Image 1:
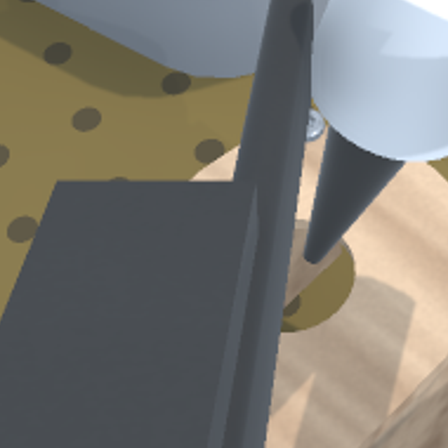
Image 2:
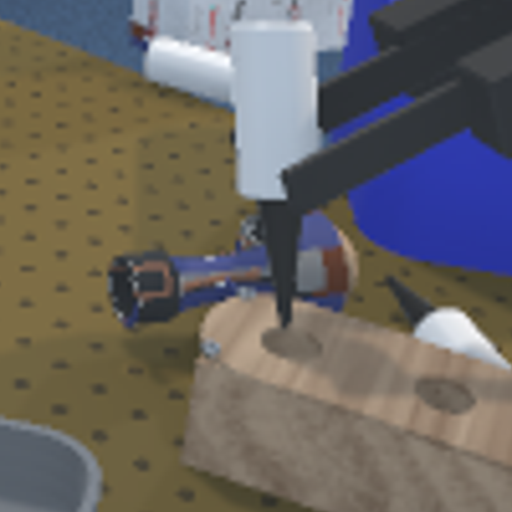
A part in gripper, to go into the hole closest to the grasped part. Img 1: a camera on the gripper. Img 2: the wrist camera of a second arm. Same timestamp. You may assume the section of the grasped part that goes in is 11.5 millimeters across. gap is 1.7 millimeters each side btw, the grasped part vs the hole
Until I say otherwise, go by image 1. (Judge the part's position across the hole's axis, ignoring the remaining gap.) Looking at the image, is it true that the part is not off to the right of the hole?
No
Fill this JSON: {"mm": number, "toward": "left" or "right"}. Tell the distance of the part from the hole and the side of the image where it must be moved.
{"mm": 3.0, "toward": "left"}
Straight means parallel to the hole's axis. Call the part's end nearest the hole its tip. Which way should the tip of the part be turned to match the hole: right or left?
Right
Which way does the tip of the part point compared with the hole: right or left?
Left
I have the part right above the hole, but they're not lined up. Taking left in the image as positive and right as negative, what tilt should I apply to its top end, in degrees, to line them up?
21°
